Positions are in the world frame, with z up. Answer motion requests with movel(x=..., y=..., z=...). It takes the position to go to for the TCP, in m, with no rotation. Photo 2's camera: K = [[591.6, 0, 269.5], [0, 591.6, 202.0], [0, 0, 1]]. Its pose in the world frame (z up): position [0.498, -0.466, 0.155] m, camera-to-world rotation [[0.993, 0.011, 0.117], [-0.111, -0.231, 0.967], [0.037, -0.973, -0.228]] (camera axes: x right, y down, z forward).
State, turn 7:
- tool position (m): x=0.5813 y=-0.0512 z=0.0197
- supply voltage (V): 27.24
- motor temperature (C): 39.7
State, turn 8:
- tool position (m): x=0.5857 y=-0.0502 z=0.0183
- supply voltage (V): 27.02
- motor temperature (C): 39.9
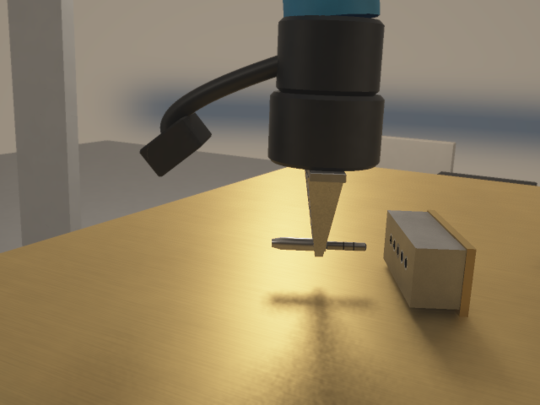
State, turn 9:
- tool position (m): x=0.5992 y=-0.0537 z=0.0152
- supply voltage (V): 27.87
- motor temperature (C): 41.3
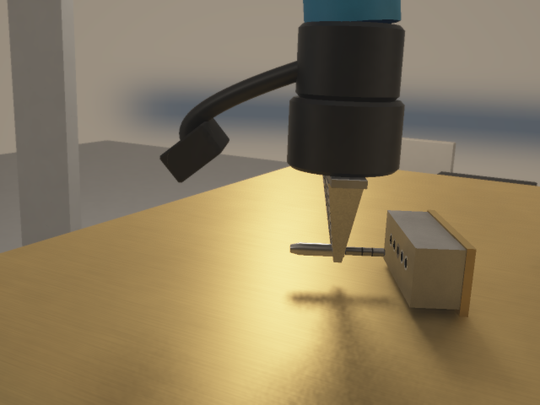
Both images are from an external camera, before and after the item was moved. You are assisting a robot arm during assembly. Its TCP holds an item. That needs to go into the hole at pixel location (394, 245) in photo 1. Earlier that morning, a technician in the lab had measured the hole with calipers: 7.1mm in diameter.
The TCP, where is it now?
x=0.5992 y=-0.0537 z=0.0152
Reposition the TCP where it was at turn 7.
movel(x=0.5813, y=-0.0512, z=0.0197)
